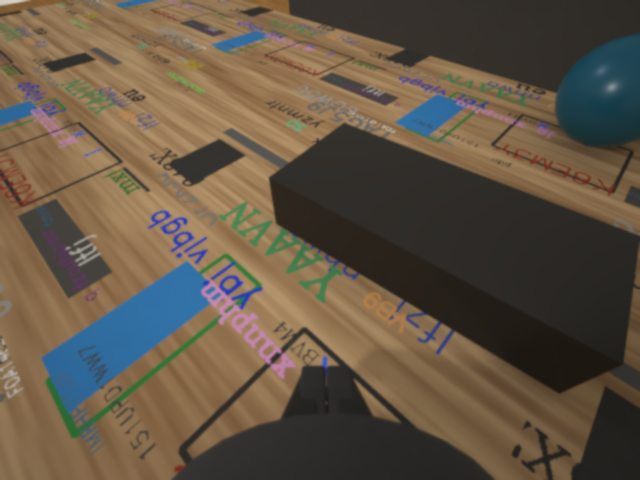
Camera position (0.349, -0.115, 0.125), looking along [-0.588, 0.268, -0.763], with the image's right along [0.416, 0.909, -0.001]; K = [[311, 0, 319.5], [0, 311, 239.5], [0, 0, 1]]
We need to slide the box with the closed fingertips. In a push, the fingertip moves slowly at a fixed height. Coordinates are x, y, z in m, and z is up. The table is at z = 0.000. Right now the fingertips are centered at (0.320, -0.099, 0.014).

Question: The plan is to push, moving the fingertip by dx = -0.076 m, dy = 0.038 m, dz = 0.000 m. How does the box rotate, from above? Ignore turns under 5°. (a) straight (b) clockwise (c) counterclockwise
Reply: b
